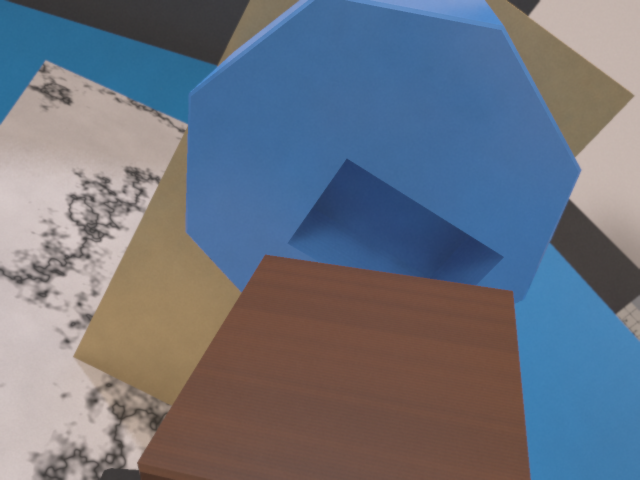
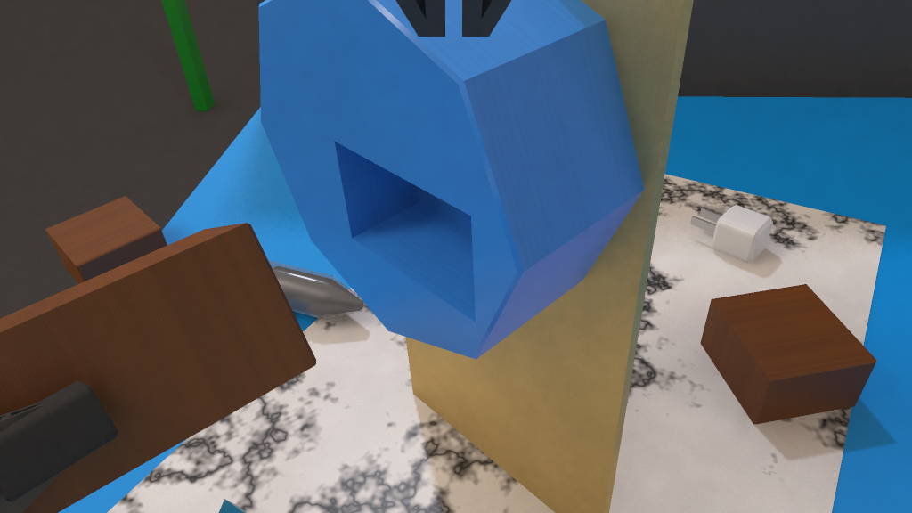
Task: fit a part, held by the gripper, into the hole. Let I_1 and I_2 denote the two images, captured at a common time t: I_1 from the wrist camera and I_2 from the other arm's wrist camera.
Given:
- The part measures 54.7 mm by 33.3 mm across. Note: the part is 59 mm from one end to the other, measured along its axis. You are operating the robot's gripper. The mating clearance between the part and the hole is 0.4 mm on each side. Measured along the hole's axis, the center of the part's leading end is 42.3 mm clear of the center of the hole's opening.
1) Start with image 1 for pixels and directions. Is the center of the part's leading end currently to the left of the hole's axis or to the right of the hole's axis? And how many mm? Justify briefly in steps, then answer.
Leading end at (379, 329), hole at (393, 250)
Gap along the axis ≈ 42.3 mm
Pushed straight in, it lands at (384, 236)
Its miss has a component of 9.3 px to the left
Scale that way ≈ 3.35 px/mm
Offset = 9.3 / 3.35 = 2.8 mm
Final answer: left, 2.8 mm
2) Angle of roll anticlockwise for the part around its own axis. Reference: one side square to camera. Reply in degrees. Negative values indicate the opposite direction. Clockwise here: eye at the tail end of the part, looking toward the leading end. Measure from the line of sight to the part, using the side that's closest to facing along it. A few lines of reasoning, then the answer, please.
Across its leading end, its midline runs from (271, 311) to (495, 348)
Square to the camera, that would run from (271, 302) to (492, 357)
So it's rolled about 6° anticlockwise
Final answer: 6
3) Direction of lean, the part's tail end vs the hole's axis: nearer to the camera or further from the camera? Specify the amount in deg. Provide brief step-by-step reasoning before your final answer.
Leading end at (379, 329)
30 mm back along its center line: (356, 427)
If it were straight, that would be at (372, 431)
The difference has a component of 2.4 px nearer to the camera
At about 3.55 px/mm, that's 2.4 / 3.55 = 0.7 mm
Its tail end leans asin(0.7 / 30) = 1° that way, so its leading end points further from the camera
Final answer: nearer, 1°
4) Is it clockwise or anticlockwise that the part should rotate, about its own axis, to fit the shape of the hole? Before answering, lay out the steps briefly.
Across its leading end, its midline runs from (271, 311) to (495, 348)
Matched to the hole, that would run from (284, 267) to (469, 388)
So it's rolled about 30° anticlockwise
Final answer: clockwise
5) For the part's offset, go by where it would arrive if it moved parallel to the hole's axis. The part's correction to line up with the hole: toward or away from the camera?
Away
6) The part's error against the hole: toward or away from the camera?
Toward
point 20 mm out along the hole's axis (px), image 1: (392, 289)
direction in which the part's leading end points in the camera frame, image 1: [0.22, -0.50, 0.84]
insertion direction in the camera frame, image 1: [0.12, -0.52, 0.84]
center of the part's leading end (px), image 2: (256, 287)
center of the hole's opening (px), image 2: (402, 228)
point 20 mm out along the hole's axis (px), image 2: (343, 261)
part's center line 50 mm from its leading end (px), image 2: (39, 394)
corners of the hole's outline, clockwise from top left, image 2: (334, 141), (471, 216), (475, 322), (351, 238)
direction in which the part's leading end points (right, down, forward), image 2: [0.79, -0.43, 0.43]
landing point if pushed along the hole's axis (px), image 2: (390, 215)
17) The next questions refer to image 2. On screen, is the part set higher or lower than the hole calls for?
higher
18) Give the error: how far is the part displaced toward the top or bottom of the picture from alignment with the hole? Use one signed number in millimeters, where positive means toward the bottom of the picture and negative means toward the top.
-4.9 mm
